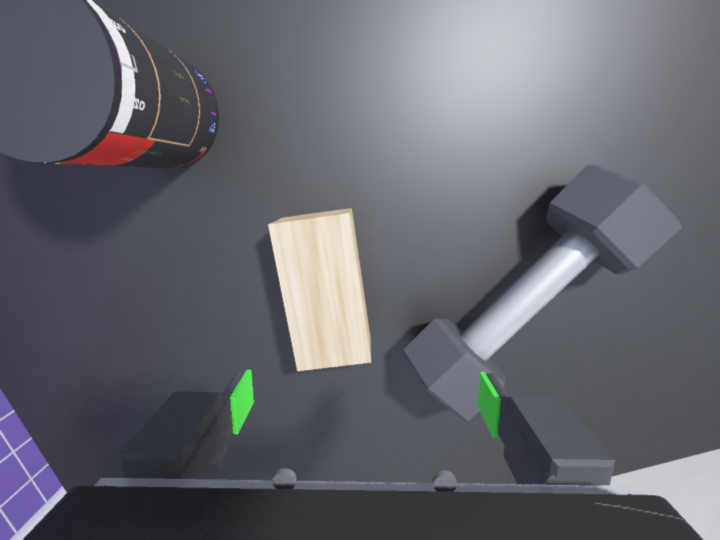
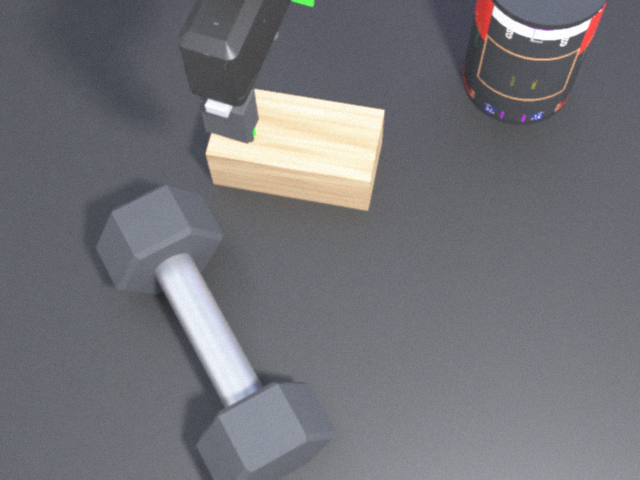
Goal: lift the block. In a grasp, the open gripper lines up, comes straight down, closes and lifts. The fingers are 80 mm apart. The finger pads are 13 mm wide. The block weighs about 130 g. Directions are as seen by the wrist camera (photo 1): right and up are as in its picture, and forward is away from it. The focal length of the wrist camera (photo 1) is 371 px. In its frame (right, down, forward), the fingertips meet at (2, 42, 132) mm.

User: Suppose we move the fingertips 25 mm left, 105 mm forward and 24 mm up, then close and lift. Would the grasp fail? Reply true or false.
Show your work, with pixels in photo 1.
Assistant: Open fingertips: (261, 297) and (386, 298)
Their height above the table: 48 mm
Way in: clear.
Between the pads: nothing. They close 7 mm short of it.
Answer: true
